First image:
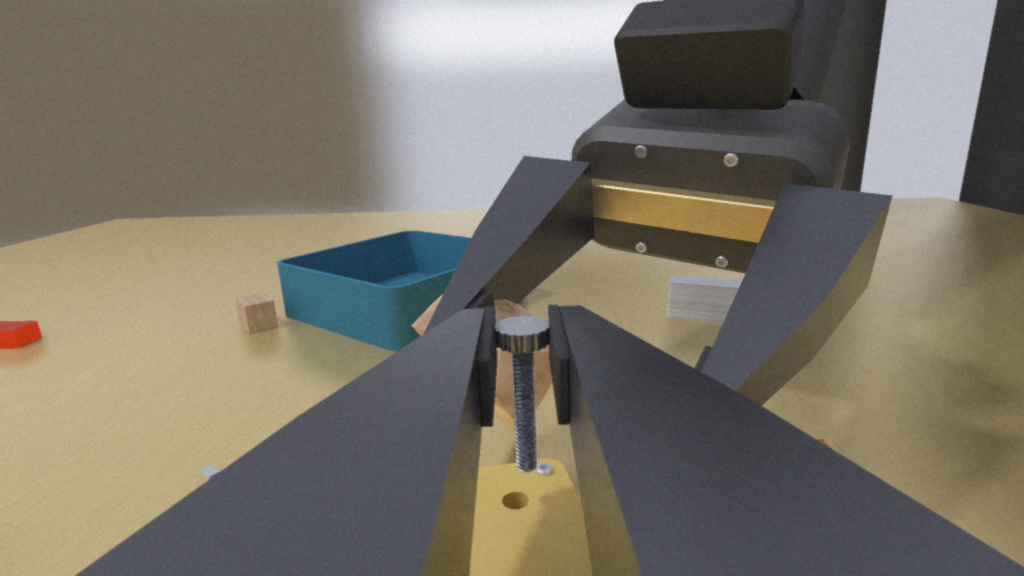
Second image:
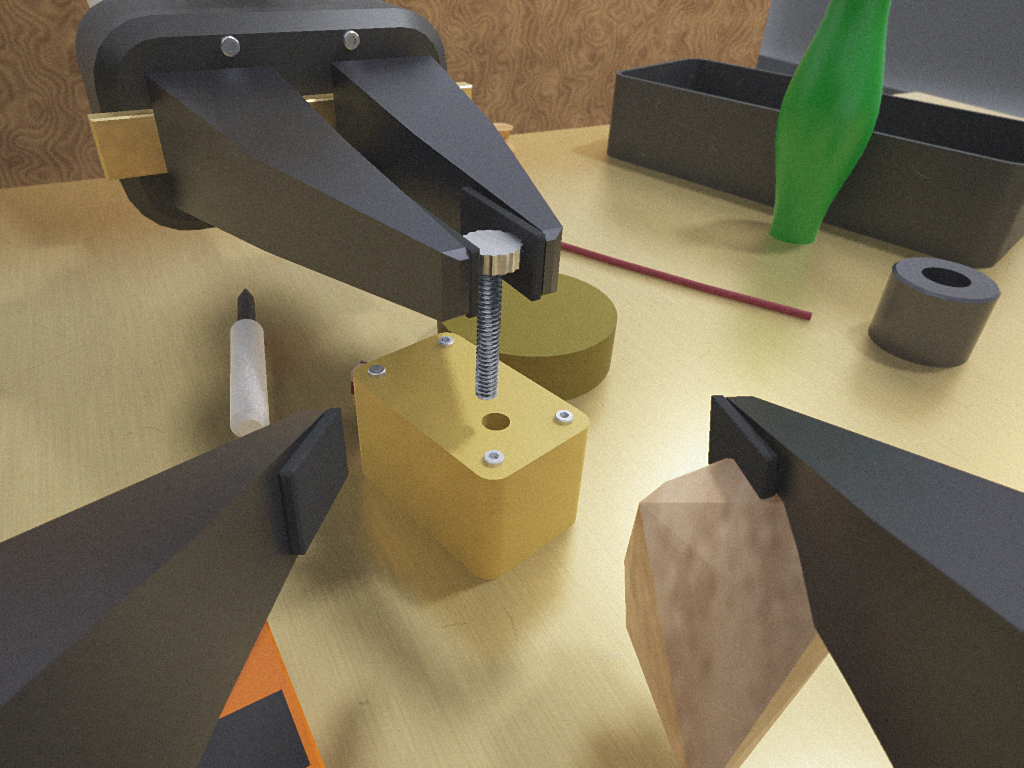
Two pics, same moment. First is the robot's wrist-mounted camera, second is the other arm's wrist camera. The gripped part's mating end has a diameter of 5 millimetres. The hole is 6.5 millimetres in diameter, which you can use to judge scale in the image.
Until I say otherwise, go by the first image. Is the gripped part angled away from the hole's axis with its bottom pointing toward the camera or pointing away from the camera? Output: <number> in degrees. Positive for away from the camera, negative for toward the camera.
0.0

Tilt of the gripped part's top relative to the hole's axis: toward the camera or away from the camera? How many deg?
0.0°

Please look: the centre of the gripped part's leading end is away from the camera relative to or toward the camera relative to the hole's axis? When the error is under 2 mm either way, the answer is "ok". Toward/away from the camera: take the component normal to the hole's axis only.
ok

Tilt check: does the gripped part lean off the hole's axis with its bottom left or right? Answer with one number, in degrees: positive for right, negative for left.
0.1
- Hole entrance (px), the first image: (515, 500)
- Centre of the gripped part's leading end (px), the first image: (526, 467)
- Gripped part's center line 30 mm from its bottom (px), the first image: (522, 347)
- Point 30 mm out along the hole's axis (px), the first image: (510, 385)
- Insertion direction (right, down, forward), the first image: [0.04, 0.95, 0.30]
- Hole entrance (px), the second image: (495, 421)
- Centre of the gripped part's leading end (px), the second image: (486, 394)
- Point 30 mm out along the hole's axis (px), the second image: (500, 304)
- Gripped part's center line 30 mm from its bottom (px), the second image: (490, 267)
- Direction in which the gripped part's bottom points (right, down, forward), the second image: [-0.05, 0.82, 0.57]
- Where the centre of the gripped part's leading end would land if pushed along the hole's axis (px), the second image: (485, 426)
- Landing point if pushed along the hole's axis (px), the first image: (527, 499)

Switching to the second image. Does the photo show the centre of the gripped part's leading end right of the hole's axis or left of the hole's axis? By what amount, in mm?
Left, 2.3 mm

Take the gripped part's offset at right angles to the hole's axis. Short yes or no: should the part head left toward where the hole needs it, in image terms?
No
